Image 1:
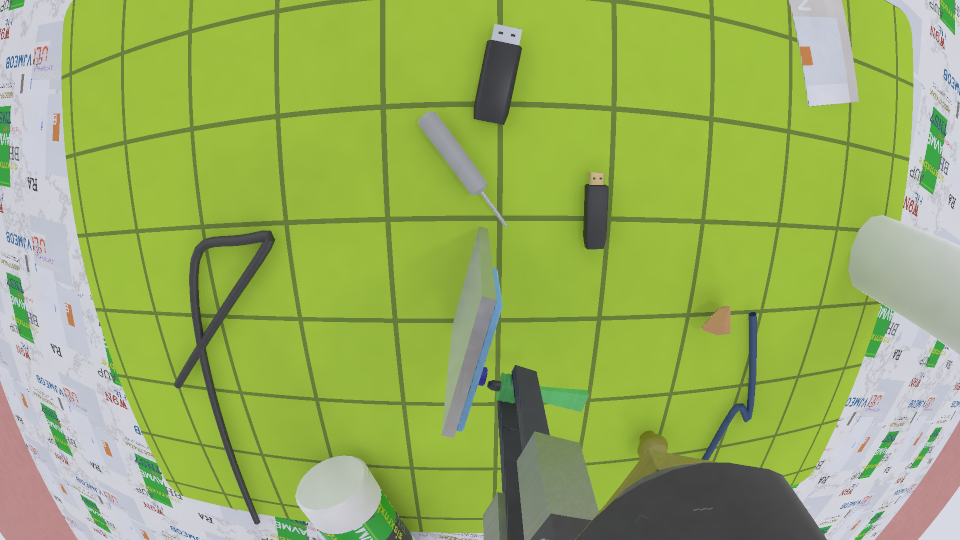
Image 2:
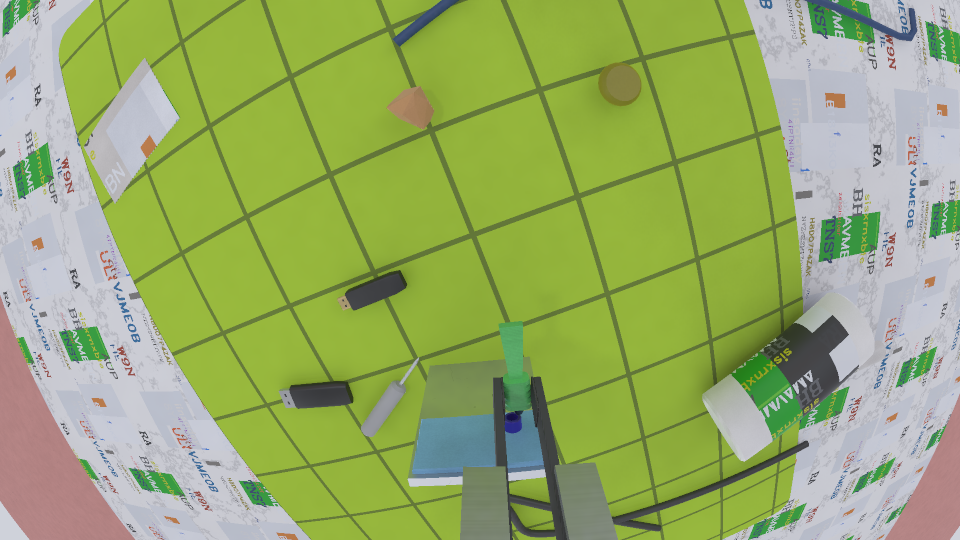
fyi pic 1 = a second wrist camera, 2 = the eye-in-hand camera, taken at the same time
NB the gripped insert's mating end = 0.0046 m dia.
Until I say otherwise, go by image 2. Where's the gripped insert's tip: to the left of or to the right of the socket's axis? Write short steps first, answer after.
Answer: Leading end at (519, 413), socket at (512, 417)
Gap along the axis ≈ 2.0 mm
Pushed straight in, it lands at (519, 416)
Its miss has a component of 7.4 px to the right
Scale that way ≈ 2.21 px/mm
Offset = 7.4 / 2.21 = 3.3 mm
Answer: right

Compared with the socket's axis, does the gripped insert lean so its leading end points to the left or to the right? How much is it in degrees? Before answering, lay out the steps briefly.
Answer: Leading end at (519, 413)
30 mm back along its center line: (513, 356)
If it were straight, that would be at (514, 356)
The difference has a component of 0.8 px to the left
At about 2.4 px/mm, that's 0.8 / 2.4 = 0.3 mm
Its back end leans asin(0.3 / 30) = 1° that way, so its leading end points to the right
Answer: right, 1 deg
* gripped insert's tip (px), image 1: (487, 384)
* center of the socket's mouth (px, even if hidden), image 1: (485, 376)
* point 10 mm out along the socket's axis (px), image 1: (507, 381)
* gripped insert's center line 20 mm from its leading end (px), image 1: (532, 392)
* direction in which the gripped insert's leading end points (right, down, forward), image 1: [-0.97, -0.23, -0.09]
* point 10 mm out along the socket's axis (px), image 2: (510, 399)
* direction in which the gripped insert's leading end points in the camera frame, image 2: [0.12, 0.94, 0.31]
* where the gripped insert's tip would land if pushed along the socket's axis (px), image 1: (483, 383)

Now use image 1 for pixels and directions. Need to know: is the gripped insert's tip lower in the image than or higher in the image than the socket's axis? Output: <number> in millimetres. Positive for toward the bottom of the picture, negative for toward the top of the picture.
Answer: +2.9
